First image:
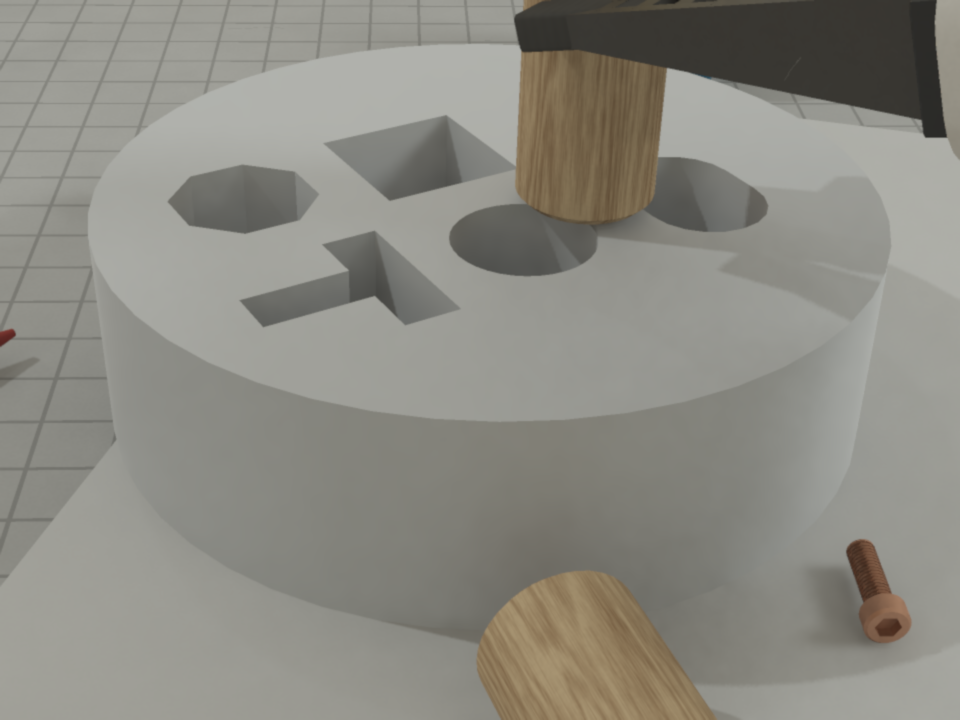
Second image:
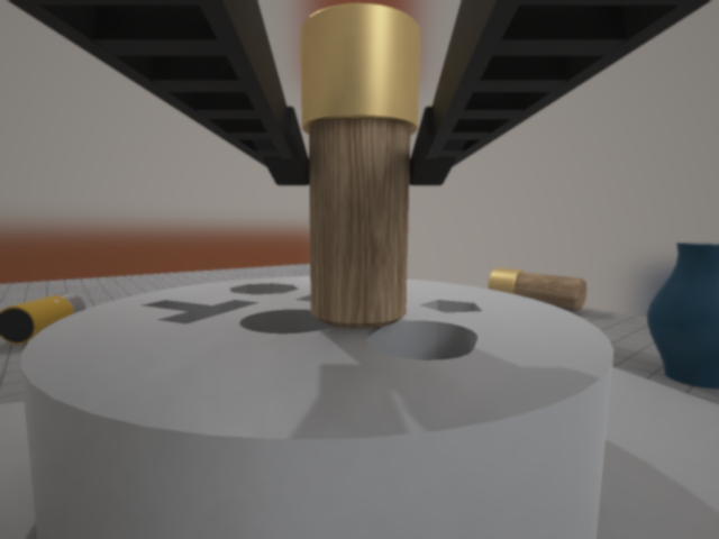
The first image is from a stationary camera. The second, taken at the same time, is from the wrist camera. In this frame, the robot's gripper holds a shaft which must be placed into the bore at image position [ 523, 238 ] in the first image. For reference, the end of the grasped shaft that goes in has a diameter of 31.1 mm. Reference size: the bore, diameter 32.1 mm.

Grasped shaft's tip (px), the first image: (583, 195)
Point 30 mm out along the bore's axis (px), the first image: (528, 109)
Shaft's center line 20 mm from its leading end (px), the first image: (590, 112)
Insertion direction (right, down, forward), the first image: [-0.02, 0.84, 0.55]
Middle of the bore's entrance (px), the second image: (290, 319)
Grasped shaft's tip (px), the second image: (358, 316)
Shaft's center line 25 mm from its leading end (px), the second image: (359, 240)
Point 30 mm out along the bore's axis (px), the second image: (289, 228)
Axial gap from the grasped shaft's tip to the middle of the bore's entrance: 2 mm
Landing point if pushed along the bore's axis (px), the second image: (358, 321)
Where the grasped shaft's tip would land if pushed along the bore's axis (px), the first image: (583, 201)

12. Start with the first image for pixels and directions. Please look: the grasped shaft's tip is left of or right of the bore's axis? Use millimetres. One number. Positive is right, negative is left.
13

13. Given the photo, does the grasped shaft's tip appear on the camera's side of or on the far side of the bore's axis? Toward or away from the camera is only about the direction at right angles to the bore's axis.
Far side

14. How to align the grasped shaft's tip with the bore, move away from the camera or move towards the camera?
Towards
